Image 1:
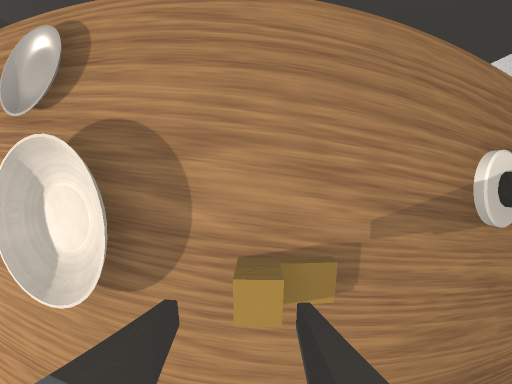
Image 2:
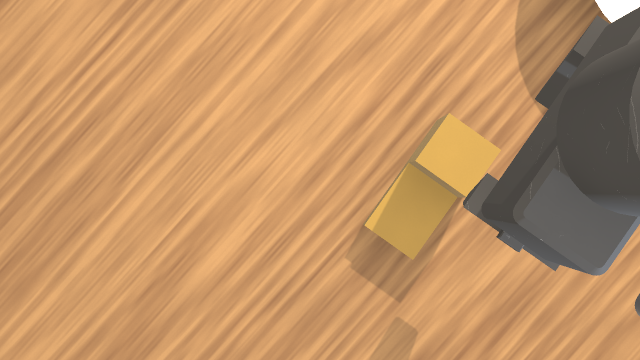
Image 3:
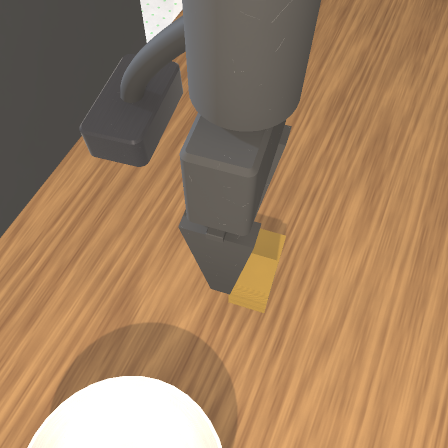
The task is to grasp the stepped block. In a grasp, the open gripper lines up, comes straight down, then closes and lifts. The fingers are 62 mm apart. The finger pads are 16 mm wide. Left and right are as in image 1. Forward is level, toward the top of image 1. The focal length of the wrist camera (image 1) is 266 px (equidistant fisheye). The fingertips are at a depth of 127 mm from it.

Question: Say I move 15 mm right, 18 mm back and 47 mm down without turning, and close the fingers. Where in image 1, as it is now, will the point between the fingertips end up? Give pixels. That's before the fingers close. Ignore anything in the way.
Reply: (263, 304)

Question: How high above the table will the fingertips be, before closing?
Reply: 56 mm

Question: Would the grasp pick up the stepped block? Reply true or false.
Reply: false
